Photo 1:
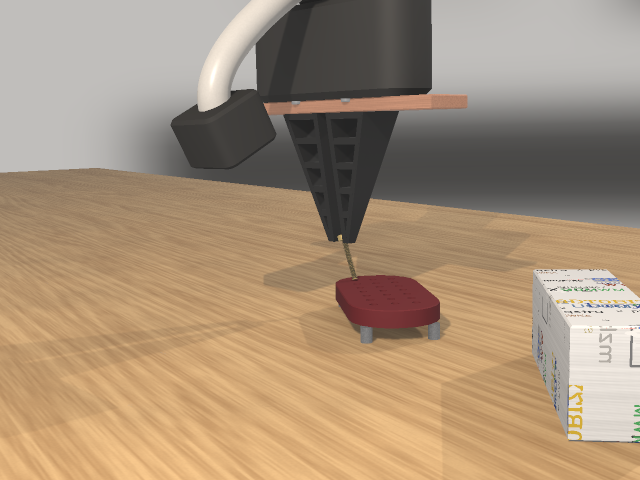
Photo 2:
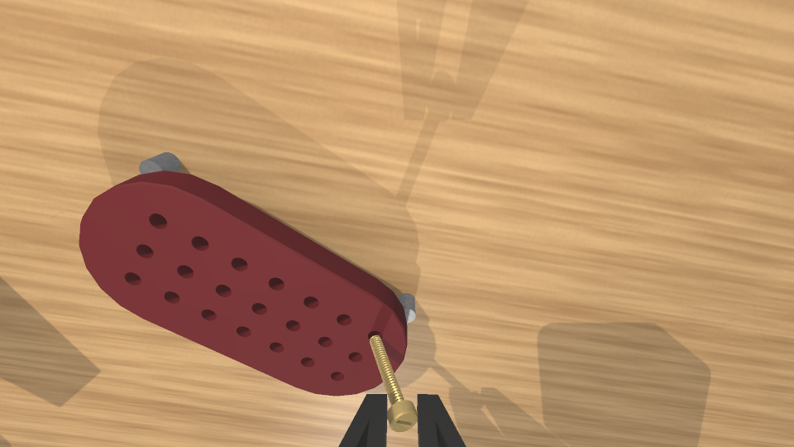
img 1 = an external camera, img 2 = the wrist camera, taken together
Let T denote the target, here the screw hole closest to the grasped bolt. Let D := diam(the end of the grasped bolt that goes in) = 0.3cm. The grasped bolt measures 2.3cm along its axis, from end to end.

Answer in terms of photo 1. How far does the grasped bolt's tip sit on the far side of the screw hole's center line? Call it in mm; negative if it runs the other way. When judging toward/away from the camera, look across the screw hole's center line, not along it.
0

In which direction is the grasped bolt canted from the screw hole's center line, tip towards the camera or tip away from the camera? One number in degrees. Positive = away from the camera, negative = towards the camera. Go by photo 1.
-12.5

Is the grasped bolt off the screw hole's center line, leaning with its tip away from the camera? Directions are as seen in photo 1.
No

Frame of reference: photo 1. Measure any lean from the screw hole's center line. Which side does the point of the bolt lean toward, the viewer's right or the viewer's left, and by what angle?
The viewer's right, 14.1°

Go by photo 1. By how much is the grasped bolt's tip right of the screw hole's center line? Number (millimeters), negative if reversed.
0

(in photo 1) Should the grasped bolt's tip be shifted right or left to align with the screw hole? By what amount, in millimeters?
0 mm

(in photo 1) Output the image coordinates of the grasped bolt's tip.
(354, 279)

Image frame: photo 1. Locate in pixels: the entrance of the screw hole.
(354, 280)

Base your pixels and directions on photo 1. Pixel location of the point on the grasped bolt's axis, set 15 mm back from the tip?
(346, 249)

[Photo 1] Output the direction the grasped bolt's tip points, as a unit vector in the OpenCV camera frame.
[0.26, 0.96, -0.09]

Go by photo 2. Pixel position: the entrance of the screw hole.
(375, 336)

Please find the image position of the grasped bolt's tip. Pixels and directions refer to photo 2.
(375, 339)

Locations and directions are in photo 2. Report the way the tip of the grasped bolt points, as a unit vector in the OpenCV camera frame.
[-0.31, -0.40, 0.86]

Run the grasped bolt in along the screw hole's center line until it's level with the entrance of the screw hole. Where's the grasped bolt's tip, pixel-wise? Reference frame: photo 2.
(375, 337)

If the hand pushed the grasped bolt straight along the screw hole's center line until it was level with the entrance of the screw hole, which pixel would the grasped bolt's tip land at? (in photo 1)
(354, 280)
